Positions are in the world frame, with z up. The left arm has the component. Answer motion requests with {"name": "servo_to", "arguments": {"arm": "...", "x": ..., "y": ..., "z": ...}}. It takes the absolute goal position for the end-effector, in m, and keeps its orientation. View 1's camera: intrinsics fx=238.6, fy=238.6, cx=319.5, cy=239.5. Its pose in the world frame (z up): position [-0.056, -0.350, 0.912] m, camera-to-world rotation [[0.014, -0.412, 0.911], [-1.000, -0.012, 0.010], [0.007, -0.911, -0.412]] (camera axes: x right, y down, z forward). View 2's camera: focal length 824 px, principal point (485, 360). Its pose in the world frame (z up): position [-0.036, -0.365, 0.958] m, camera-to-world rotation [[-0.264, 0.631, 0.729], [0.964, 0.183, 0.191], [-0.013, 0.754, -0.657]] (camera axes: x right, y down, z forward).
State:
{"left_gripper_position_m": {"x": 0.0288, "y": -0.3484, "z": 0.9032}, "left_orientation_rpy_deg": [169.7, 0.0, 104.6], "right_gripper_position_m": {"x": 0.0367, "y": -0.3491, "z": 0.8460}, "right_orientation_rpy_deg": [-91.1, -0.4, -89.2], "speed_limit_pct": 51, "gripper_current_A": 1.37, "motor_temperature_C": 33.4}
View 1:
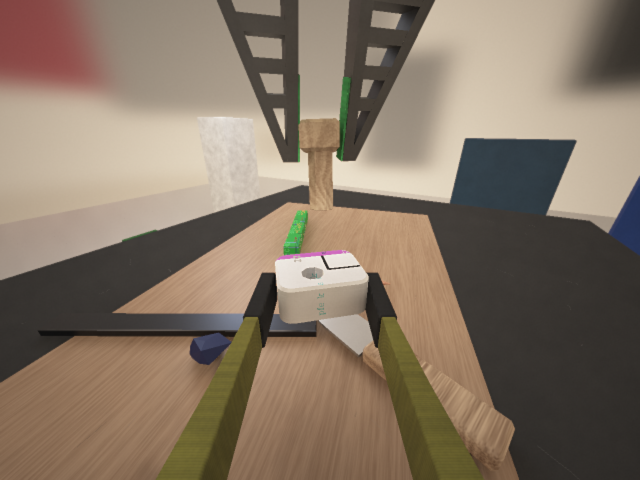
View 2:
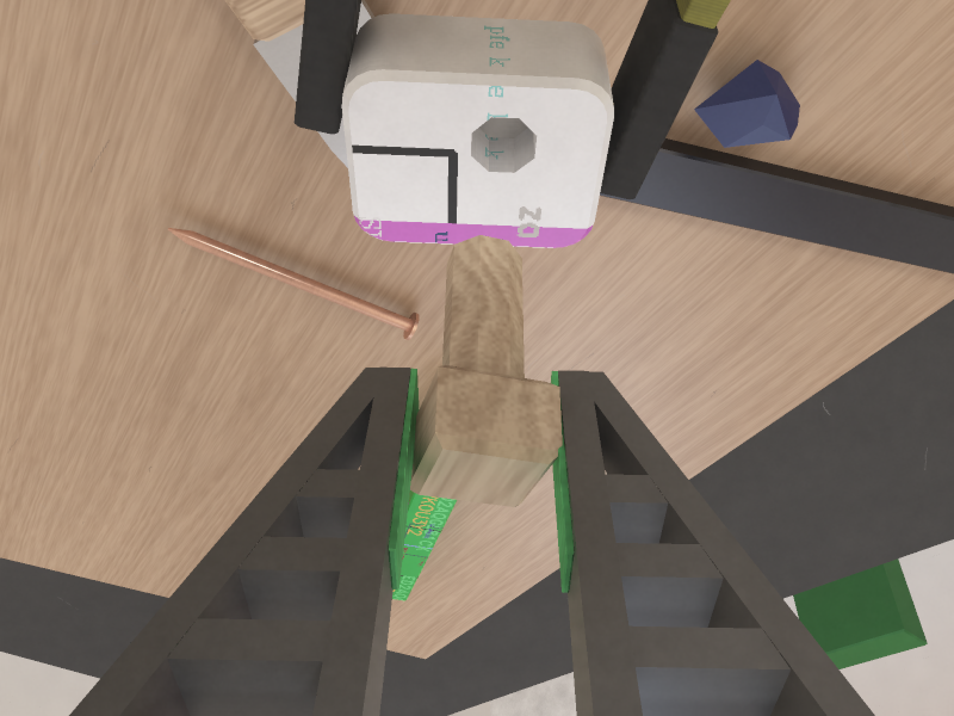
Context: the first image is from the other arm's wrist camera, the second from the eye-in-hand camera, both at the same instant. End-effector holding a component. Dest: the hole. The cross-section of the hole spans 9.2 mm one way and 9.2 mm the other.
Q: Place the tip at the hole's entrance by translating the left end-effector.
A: {"name": "servo_to", "arguments": {"arm": "left", "x": 0.0327, "y": -0.3449, "z": 0.8740}}
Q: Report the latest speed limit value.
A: 51%
